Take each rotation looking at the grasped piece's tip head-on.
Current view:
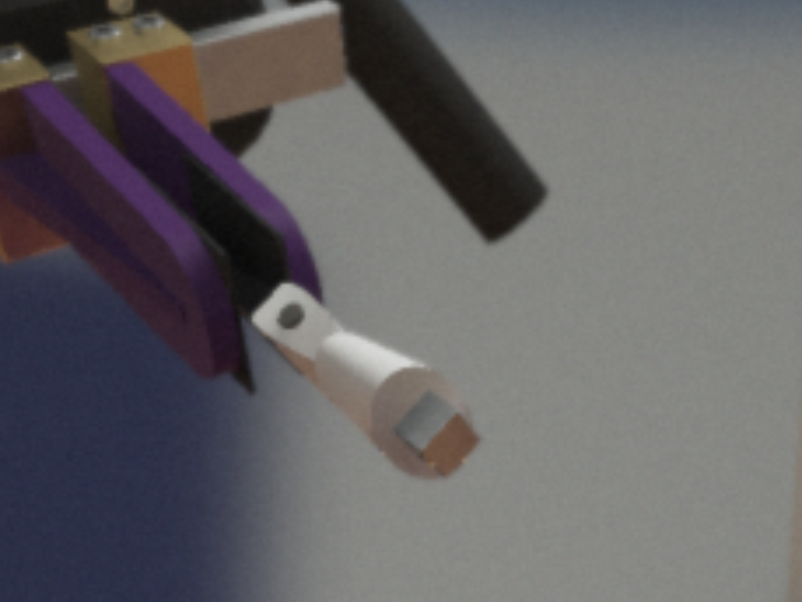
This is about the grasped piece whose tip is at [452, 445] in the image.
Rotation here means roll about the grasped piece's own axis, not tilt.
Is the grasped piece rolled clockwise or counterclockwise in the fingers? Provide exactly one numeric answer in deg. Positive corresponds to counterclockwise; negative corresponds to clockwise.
+29

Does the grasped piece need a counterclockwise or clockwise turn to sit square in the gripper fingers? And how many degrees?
29° clockwise
